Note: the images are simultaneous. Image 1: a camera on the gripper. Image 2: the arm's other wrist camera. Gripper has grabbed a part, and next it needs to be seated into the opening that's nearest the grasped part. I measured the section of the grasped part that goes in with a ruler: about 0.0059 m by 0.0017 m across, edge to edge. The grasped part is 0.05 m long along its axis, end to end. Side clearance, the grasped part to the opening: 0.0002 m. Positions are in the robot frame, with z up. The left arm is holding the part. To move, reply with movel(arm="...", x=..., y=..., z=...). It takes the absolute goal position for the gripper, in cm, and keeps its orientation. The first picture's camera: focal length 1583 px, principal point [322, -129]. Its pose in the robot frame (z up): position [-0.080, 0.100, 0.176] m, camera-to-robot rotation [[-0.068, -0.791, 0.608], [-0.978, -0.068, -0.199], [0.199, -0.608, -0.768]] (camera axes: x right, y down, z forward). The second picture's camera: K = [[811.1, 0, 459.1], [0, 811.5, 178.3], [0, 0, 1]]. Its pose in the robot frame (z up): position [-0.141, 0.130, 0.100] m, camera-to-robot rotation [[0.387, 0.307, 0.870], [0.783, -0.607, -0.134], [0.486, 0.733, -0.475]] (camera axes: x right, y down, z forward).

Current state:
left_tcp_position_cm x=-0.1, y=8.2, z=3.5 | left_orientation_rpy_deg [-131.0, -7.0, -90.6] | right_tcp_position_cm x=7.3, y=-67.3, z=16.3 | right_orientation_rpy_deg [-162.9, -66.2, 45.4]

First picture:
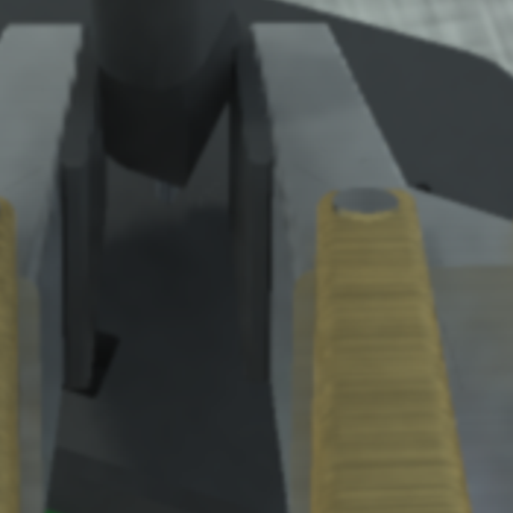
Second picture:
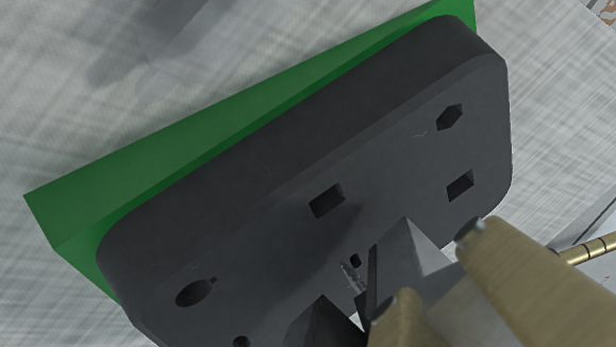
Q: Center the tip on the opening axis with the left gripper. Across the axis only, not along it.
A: movel(arm="left", x=0.7, y=8.2, z=3.5)
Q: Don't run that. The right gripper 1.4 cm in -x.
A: movel(arm="right", x=5.9, y=-67.3, z=16.3)
